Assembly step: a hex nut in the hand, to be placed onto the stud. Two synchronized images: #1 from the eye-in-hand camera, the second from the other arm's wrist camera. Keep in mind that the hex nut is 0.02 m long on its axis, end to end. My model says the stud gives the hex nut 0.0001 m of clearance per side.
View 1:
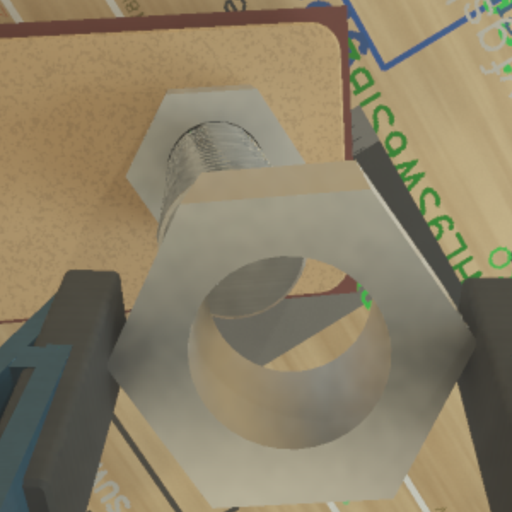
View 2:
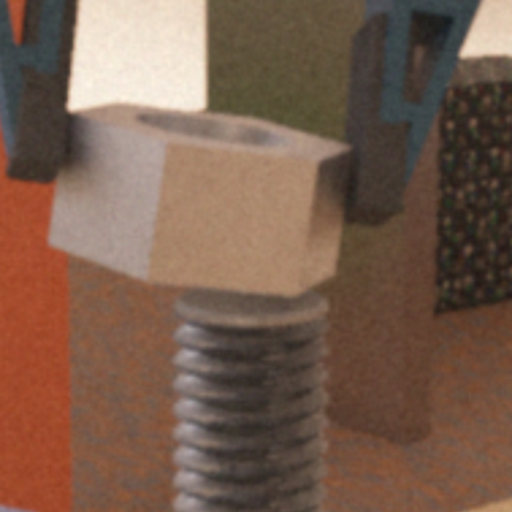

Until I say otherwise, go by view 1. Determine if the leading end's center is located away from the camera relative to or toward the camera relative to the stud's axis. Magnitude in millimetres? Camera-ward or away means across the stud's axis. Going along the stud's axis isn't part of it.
away, 8 mm
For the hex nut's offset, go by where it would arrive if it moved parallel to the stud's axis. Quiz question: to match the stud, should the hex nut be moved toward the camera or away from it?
Toward it
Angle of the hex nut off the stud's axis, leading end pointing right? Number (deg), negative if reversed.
+8
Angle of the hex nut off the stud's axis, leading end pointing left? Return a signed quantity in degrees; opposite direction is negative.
-8
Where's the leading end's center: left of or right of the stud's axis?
right
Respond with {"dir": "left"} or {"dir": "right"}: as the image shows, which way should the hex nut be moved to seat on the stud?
{"dir": "left"}
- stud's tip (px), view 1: [234, 247]
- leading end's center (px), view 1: [289, 294]
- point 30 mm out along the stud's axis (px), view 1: [251, 325]
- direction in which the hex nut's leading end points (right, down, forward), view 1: [0.05, -0.13, 0.99]
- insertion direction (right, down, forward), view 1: [-0.09, -0.13, 0.99]
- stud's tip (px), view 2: [251, 298]
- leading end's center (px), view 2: [194, 261]
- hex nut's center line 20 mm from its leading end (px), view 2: [213, 132]
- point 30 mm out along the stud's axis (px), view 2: [252, 100]
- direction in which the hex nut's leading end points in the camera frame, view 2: [-0.18, 0.96, 0.20]
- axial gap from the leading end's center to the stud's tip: 5 mm
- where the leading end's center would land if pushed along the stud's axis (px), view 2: [194, 290]
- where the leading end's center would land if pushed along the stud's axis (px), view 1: [285, 283]
